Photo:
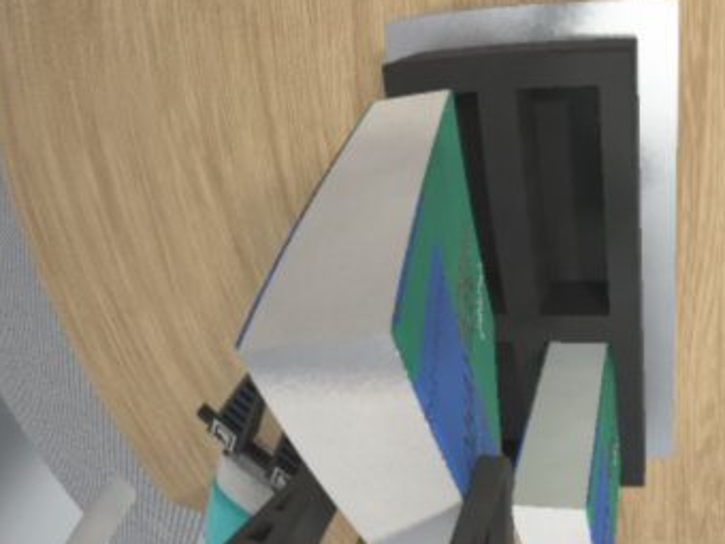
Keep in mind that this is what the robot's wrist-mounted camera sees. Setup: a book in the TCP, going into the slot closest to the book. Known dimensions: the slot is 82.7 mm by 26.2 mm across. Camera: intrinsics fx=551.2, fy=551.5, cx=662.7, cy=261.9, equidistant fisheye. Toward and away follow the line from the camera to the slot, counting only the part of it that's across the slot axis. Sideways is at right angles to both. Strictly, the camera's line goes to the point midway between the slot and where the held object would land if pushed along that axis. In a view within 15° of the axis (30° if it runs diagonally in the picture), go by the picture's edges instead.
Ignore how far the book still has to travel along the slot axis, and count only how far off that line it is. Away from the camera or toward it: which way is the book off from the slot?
toward
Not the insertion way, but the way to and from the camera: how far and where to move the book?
5 mm farther from the camera
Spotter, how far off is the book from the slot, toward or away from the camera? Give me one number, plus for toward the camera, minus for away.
+5 mm
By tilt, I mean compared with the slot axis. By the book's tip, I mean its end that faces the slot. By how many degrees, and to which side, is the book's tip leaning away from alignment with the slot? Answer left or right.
15 degrees, left
